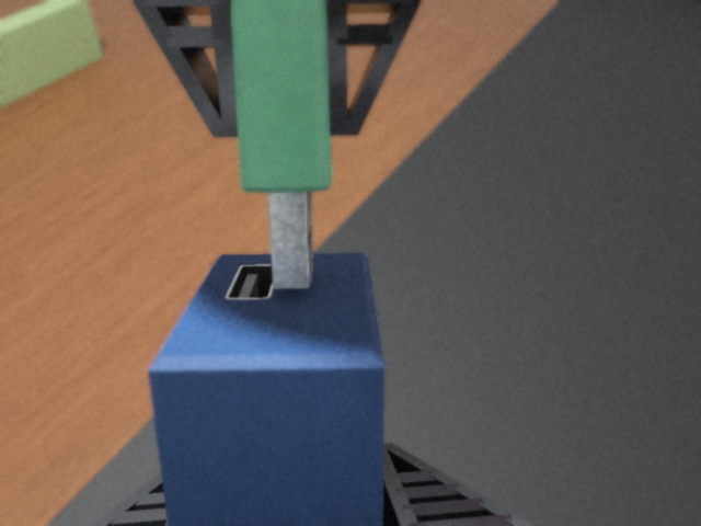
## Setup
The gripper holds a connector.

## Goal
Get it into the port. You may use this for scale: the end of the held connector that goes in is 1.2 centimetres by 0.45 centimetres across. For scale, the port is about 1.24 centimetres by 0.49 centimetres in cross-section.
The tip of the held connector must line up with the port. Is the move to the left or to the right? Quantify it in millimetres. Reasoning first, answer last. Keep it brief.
Tip at (294, 278), port at (254, 280)
Gap along the axis ≈ 0.7 mm
Pushed straight in, it lands at (294, 283)
Its miss has a component of 40.6 px to the right
Scale that way ≈ 7.66 px/mm
Offset = 40.6 / 7.66 = 5.3 mm
=> left, 5.3 mm

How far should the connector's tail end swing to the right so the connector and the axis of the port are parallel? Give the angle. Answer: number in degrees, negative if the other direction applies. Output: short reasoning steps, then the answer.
Tip at (294, 278)
30 mm back along its center line: (284, 33)
If it were straight, that would be at (284, 30)
The difference has a component of 0.8 px to the right
At about 8.61 px/mm, that's 0.8 / 8.61 = 0.1 mm
Its tail end leans asin(0.1 / 30) = 0° that way
=> 0

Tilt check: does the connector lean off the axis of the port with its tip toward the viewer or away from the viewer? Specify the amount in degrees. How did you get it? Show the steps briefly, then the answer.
If it were straight, the connector would be seen about 70° from end-on
It's seen about 76° from end-on
Its tail end leans 76 - 70 = 6° away from the viewer, so its tip points toward the viewer
=> toward, 6°

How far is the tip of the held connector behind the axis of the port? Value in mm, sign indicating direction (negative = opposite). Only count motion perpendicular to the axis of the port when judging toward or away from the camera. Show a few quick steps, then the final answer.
Tip at (294, 278), port at (254, 280)
Gap along the axis ≈ 0.7 mm
Pushed straight in, it lands at (294, 283)
Its miss has a component of 4.8 px toward the viewer
Scale that way ≈ 2.6 px/mm
Offset = 4.8 / 2.6 = 1.8 mm
=> -1.8

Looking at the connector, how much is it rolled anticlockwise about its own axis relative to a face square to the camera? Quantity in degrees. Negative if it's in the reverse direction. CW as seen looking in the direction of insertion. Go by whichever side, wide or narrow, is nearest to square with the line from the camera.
-5
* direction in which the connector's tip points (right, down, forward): [0.02, 0.97, 0.23]
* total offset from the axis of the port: 5.6 mm
